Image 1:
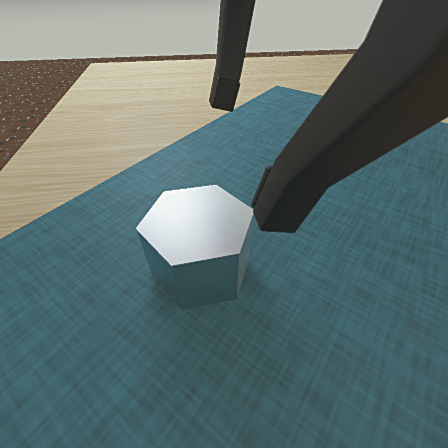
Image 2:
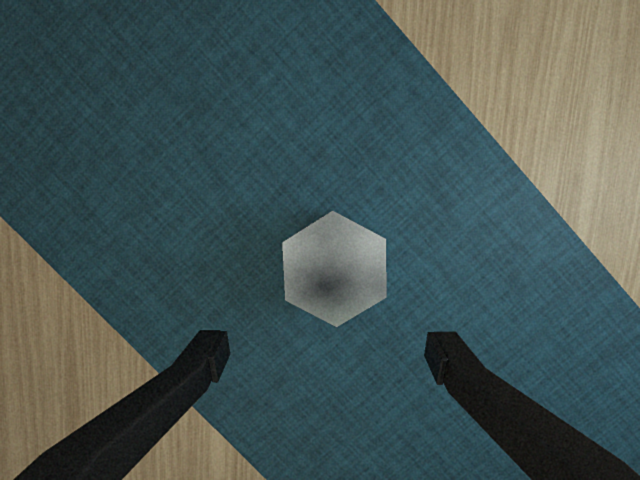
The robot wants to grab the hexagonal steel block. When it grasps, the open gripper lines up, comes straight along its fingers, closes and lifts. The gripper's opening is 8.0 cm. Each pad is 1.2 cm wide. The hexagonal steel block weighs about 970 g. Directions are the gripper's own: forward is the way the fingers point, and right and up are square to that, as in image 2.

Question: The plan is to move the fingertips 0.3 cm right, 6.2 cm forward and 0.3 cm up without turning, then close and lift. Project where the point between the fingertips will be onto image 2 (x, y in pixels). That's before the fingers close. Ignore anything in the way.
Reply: [331, 268]

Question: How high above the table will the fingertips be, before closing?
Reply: 2.9 cm

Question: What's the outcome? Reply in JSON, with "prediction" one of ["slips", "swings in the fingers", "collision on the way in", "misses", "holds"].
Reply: {"prediction": "holds"}
